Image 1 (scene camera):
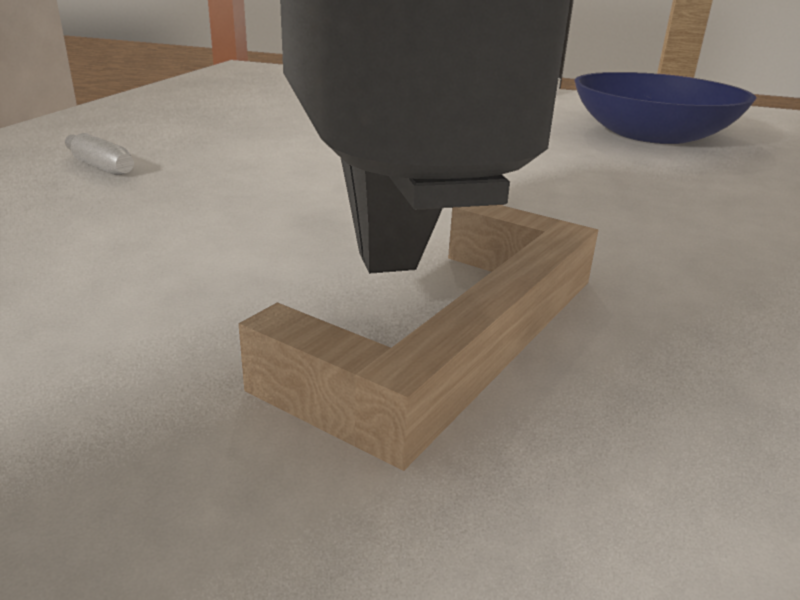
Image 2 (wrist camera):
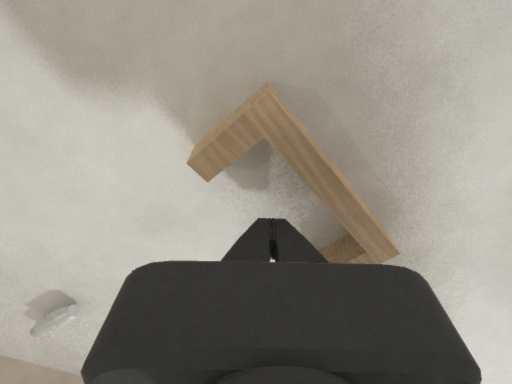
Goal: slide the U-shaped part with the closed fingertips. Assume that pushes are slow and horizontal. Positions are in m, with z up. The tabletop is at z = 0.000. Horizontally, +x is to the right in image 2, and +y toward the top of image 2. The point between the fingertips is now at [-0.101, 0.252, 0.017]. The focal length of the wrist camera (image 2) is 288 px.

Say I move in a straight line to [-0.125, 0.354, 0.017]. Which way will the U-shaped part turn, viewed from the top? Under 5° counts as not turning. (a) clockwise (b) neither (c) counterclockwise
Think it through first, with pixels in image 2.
The push goes from [270, 228] to [219, 32].
In image 2, it goes mostly up.
The center of mass is at [314, 193]. Projected to the push's height, it's at [316, 199].
The push's line passes left of the center of mass.
Pushing up, left of the center of mass, turns it clockwise.
Answer: a

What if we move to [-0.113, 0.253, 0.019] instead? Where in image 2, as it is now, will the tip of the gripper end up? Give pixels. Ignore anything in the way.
[250, 229]

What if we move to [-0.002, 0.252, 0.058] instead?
[485, 287]

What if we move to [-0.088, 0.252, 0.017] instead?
[292, 228]
